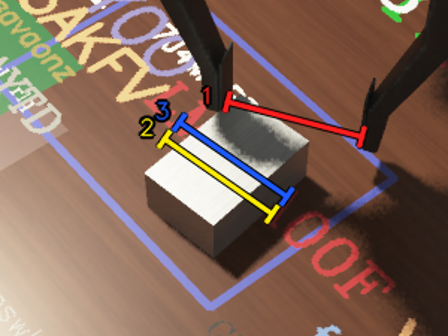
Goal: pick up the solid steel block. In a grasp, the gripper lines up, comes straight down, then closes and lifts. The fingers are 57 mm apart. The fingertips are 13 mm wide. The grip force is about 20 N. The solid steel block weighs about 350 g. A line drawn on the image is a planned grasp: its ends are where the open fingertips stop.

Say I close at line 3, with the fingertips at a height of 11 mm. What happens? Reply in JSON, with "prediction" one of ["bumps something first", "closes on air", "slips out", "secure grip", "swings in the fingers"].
{"prediction": "secure grip"}
